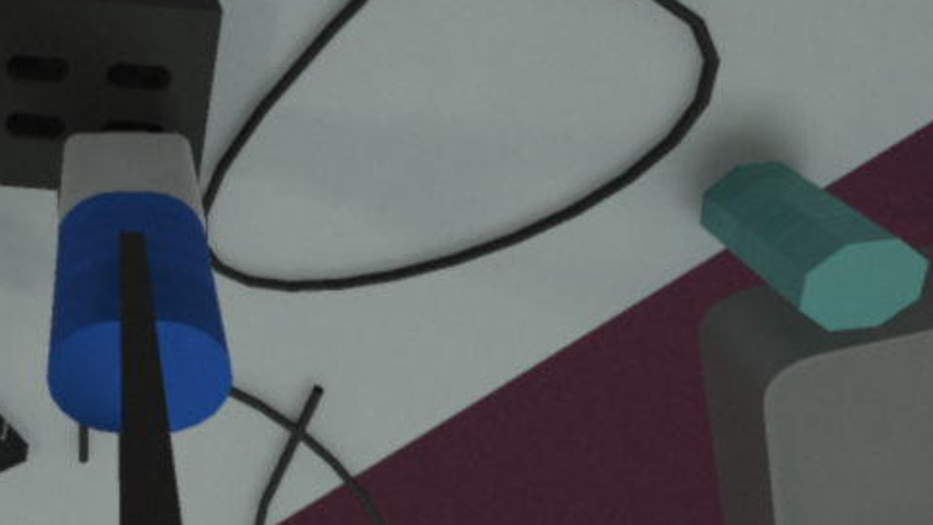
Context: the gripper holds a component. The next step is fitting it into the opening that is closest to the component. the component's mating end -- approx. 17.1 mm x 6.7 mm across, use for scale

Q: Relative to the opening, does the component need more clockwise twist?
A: Yes.
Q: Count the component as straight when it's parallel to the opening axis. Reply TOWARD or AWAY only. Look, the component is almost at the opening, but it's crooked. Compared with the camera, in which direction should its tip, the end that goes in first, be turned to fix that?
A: AWAY
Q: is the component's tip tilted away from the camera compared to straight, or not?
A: no
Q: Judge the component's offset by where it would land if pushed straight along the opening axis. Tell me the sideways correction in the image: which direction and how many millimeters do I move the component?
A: Right, 2.1 mm
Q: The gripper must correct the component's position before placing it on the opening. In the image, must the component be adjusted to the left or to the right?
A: To the right
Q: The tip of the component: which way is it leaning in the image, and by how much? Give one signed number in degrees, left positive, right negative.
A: 2°
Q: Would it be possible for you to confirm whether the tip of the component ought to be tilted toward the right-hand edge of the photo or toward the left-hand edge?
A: It ought to be tilted toward the right-hand edge.
